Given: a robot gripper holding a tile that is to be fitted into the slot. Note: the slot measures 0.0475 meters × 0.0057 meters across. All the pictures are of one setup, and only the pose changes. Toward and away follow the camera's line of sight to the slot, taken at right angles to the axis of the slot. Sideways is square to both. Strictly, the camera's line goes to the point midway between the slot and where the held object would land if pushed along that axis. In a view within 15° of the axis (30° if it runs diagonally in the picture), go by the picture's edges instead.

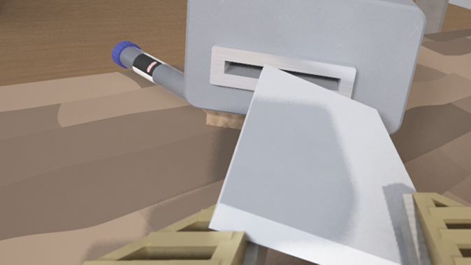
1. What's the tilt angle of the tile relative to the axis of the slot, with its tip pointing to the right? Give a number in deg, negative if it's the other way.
-3

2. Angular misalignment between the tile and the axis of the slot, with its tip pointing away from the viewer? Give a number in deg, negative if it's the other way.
6

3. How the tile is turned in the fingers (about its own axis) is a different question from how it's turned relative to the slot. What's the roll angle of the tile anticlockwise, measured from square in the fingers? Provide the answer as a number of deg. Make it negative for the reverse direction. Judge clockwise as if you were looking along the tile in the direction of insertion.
-25

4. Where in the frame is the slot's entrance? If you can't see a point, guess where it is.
x=282, y=76

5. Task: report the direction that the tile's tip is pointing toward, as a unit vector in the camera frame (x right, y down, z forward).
[-0.08, -0.27, 0.96]

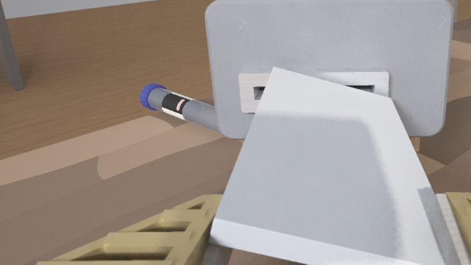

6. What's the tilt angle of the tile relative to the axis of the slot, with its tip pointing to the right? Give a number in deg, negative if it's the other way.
-1

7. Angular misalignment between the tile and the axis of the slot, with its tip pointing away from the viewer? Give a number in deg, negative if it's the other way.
3

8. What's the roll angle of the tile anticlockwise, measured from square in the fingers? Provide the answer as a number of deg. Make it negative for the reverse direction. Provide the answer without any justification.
-17

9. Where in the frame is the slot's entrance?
x=314, y=92

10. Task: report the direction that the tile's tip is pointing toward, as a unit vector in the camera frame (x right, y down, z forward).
[-0.03, -0.29, 0.96]

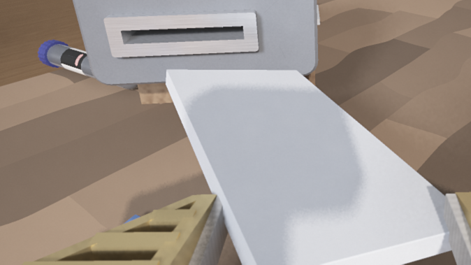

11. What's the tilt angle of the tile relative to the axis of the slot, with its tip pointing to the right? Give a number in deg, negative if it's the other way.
-19

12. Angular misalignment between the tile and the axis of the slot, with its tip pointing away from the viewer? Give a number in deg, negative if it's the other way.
11

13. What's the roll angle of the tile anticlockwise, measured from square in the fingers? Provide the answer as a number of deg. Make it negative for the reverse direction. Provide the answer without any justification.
-12

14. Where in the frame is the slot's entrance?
x=183, y=35

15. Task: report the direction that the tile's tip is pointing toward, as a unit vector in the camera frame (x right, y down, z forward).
[-0.47, -0.35, 0.81]

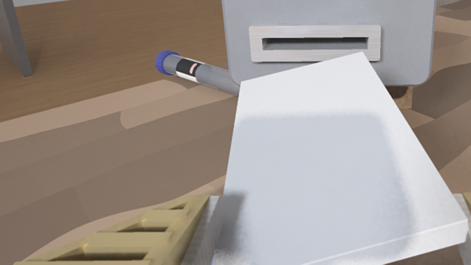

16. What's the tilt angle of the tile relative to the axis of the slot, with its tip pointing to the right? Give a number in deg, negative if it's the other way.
-8

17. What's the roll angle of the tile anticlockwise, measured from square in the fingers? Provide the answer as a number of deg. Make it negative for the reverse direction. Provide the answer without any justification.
11

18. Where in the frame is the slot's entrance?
x=315, y=43

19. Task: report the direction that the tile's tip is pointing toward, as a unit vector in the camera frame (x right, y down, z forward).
[-0.14, -0.37, 0.92]

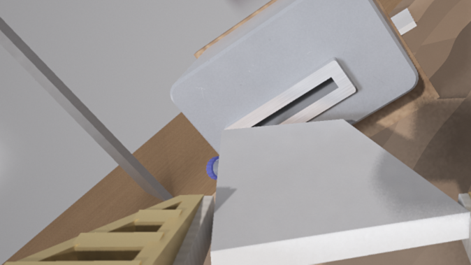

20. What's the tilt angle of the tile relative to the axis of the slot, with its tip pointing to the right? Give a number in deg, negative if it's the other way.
-10

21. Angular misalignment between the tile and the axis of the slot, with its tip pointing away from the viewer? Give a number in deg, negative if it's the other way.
18

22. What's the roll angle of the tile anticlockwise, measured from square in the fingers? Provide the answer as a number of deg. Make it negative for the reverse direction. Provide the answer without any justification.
2

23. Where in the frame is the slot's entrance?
x=288, y=111

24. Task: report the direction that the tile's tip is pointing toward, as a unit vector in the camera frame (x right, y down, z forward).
[-0.24, -0.09, 0.97]

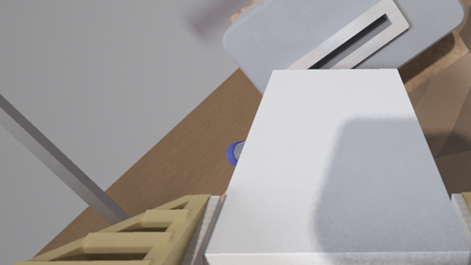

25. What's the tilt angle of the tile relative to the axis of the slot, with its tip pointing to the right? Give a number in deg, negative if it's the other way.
6

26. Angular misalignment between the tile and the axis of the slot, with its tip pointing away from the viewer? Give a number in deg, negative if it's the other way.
-2

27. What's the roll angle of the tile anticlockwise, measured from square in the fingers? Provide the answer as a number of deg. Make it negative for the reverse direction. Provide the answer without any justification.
0

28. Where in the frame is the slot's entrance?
x=343, y=51

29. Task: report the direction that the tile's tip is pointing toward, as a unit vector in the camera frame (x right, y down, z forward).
[0.00, -0.36, 0.93]

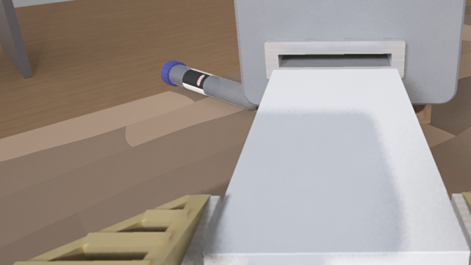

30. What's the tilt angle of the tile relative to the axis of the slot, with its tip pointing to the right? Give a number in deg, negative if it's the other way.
0

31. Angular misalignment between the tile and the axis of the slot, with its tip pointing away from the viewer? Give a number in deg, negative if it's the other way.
0

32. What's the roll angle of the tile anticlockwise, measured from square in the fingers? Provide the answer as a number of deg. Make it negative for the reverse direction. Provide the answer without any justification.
0

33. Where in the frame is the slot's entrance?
x=335, y=60

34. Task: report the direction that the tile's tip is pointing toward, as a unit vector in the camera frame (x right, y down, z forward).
[0.00, -0.36, 0.93]

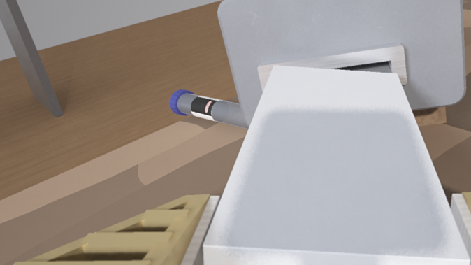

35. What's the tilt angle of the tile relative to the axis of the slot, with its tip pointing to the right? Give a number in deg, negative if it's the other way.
0

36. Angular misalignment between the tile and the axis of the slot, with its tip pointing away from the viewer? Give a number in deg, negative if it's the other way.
0

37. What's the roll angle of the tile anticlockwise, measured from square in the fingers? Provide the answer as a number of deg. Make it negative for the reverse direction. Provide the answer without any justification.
-5

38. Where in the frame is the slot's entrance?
x=332, y=75

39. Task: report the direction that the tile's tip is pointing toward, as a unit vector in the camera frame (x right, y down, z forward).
[0.00, -0.36, 0.93]
